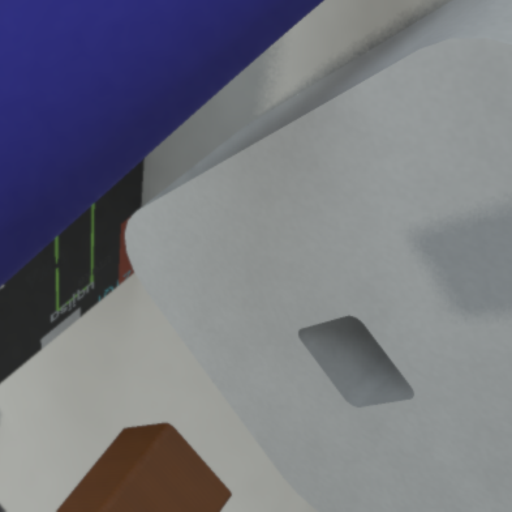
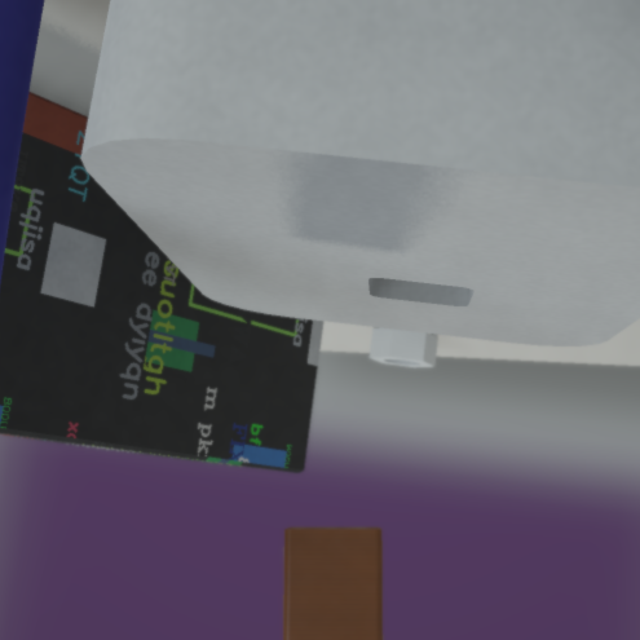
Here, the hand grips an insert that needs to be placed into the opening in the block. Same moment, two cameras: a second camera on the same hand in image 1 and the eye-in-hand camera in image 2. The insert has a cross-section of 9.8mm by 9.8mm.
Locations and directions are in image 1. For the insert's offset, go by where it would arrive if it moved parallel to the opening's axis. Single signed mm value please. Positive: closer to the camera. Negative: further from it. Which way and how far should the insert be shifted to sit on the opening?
-2.2
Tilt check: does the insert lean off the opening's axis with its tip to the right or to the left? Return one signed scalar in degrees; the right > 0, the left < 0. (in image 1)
-7
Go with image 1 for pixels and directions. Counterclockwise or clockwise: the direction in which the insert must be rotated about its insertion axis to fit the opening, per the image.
counterclockwise
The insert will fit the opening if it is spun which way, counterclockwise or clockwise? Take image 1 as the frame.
counterclockwise
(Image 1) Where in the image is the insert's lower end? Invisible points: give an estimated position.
(175, 460)
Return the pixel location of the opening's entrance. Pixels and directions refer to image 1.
(353, 362)
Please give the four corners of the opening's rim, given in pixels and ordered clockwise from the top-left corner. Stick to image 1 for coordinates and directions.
(293, 330), (355, 313), (419, 397), (351, 408)
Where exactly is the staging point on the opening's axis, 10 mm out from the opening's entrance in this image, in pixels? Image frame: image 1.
(301, 416)
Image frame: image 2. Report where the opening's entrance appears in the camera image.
(419, 292)
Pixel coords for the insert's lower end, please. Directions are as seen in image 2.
(333, 528)
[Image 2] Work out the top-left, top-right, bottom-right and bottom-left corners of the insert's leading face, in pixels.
(283, 529), (289, 527), (379, 527), (382, 529)
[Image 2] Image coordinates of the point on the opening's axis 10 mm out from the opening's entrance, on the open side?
(409, 384)
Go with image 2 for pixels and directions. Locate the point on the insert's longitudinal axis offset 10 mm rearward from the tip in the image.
(333, 630)
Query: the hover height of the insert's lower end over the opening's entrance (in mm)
25.7 mm
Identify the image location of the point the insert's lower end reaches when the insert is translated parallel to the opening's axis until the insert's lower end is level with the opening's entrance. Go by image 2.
(363, 286)
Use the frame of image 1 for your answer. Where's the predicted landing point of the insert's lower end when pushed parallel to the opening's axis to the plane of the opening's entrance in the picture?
(321, 318)
